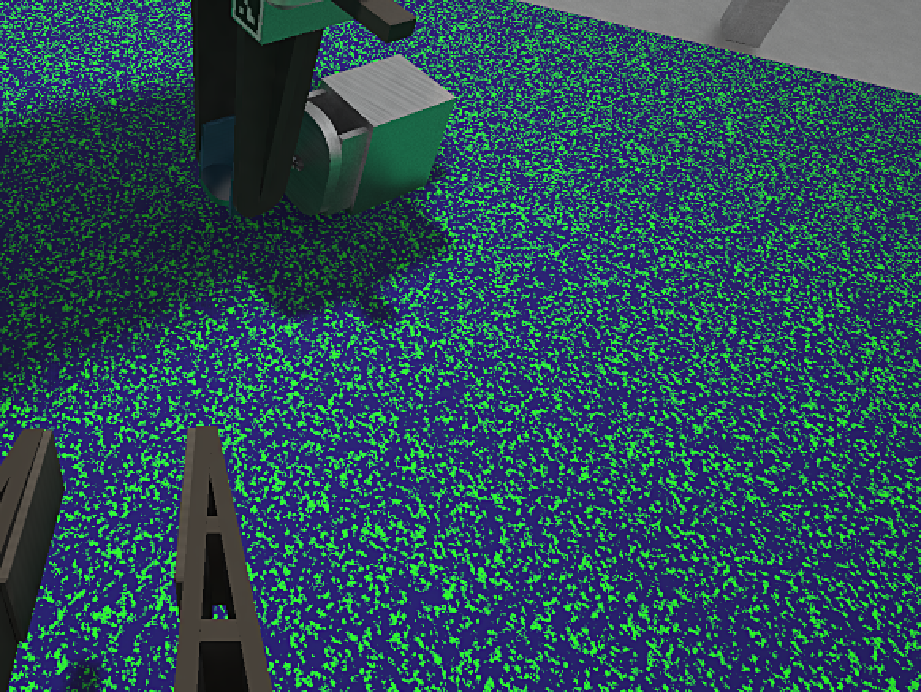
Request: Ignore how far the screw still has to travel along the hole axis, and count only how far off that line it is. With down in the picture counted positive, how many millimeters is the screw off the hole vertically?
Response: -1.1 mm

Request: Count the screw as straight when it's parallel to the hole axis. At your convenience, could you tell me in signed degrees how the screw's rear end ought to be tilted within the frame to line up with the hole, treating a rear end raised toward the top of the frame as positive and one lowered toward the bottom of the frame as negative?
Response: -2°
